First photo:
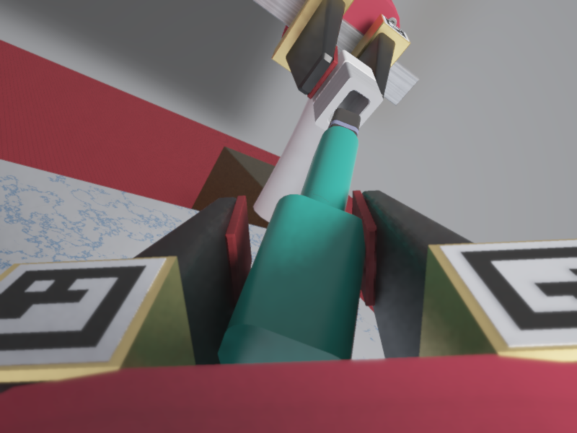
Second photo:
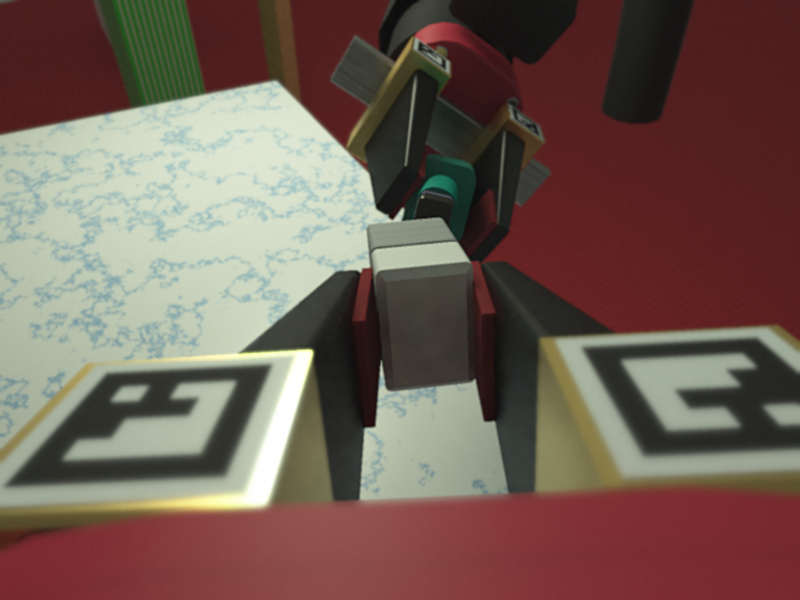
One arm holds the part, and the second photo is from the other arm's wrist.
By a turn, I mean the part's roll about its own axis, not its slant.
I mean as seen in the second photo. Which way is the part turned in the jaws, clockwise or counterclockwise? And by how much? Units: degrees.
counterclockwise, 20°
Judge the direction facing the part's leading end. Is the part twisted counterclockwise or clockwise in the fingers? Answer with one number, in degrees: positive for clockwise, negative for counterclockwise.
-20
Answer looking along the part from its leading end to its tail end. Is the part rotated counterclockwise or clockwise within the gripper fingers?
counterclockwise
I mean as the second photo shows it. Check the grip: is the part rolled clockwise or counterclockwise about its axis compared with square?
counterclockwise
